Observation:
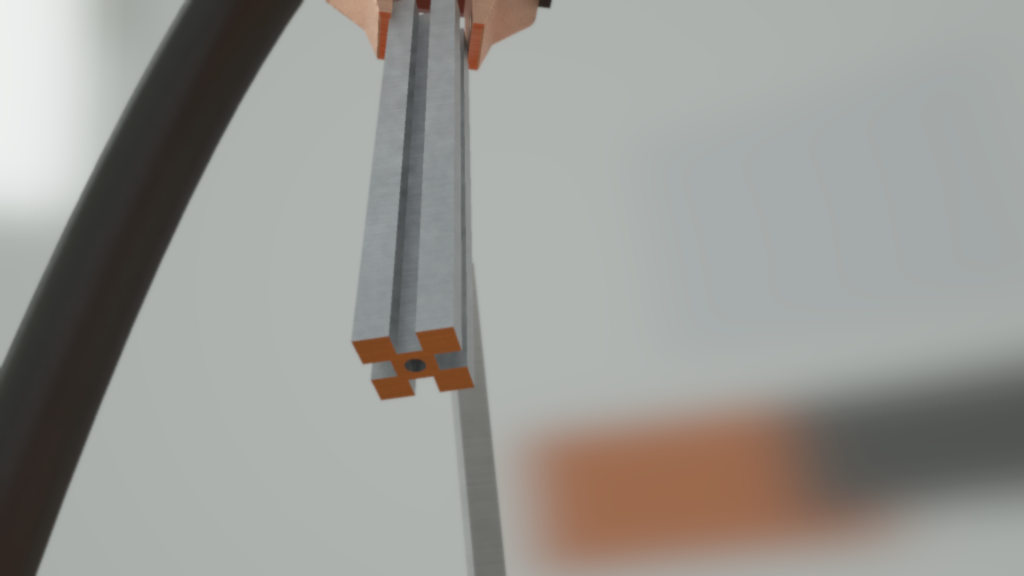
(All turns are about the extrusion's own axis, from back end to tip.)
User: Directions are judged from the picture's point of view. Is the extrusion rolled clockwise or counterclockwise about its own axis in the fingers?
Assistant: counterclockwise
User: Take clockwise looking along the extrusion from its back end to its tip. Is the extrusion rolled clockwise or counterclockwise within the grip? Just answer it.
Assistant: clockwise
